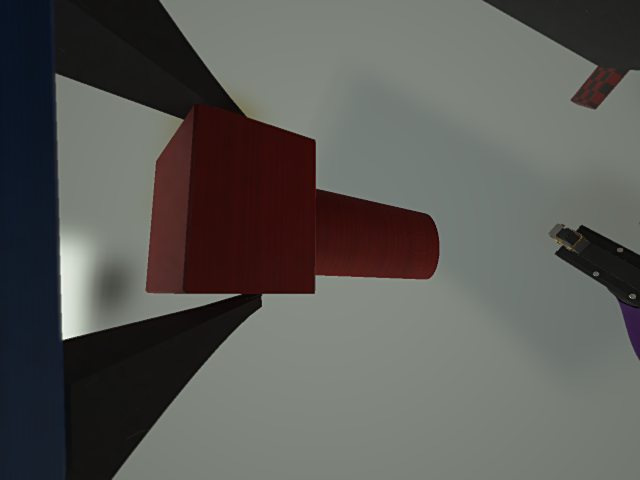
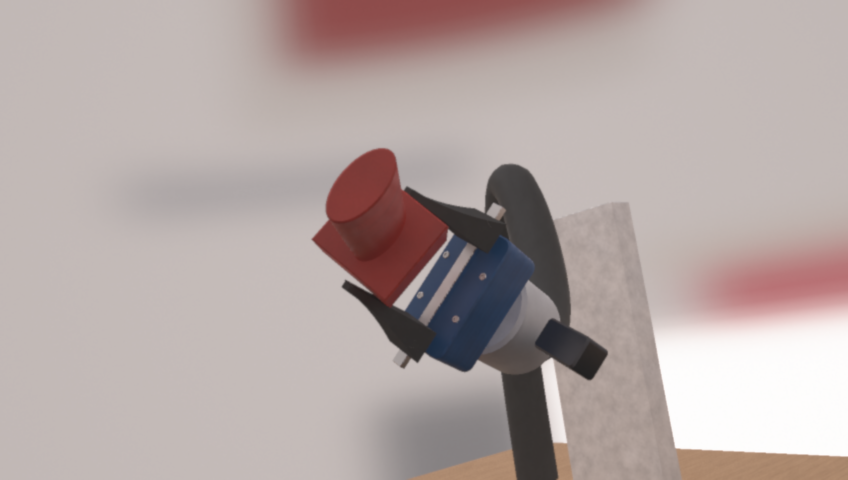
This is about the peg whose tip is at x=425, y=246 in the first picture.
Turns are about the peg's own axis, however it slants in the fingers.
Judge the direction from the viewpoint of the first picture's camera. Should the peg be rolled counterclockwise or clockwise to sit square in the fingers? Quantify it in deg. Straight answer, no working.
Clockwise, 7 deg
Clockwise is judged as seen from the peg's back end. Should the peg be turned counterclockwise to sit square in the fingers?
No
